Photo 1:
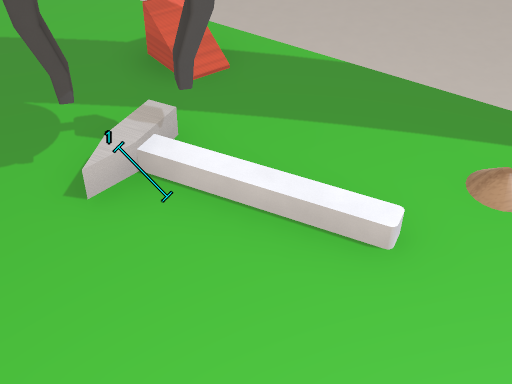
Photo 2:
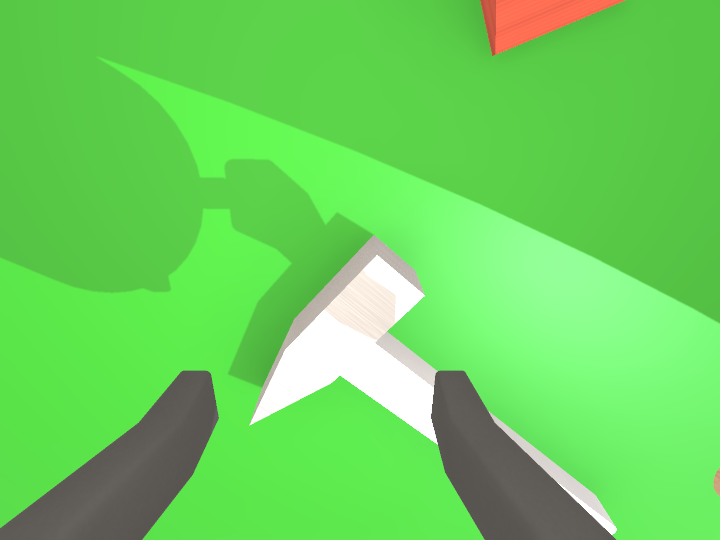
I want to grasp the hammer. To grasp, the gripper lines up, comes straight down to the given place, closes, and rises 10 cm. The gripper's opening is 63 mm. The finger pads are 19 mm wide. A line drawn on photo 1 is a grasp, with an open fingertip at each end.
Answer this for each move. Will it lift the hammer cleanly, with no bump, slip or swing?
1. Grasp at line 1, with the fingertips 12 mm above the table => No.
